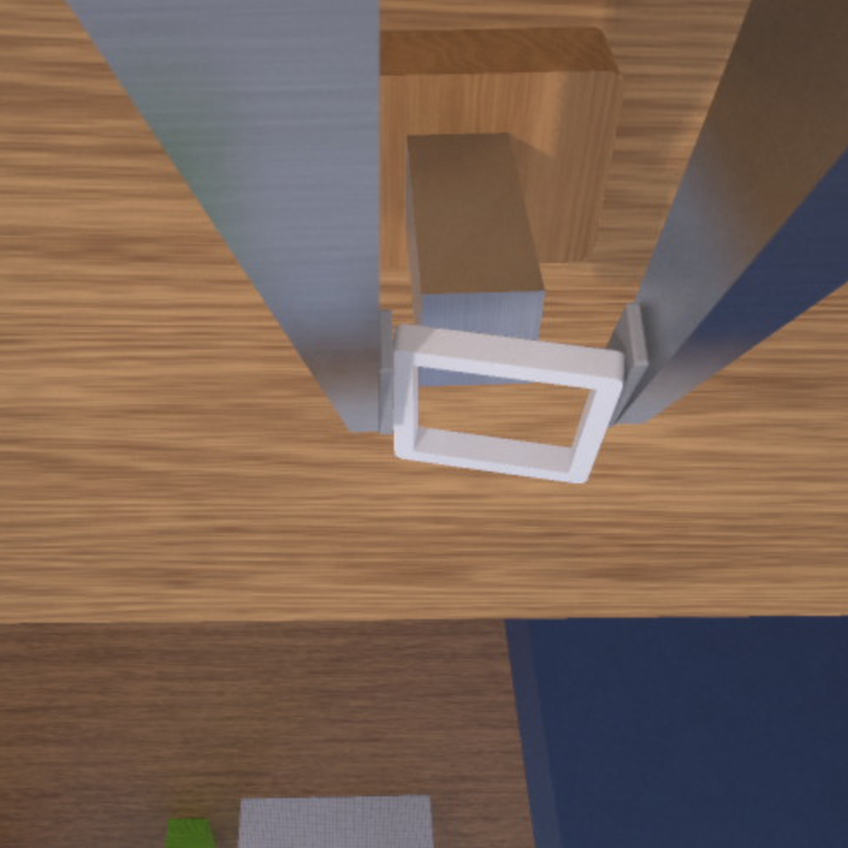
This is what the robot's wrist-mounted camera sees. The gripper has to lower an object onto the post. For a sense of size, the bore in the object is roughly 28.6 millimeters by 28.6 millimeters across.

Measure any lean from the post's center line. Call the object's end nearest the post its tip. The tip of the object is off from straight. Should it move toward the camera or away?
away
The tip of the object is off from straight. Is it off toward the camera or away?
toward
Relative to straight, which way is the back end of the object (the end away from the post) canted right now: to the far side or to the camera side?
Far side
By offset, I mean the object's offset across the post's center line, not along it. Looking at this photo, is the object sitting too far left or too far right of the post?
It's sitting too far right.
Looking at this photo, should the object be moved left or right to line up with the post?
It should be moved left.
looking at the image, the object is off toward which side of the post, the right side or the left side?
the right side
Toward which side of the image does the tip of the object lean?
Right
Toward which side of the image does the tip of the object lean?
Right
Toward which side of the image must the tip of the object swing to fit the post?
Left
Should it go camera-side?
No.
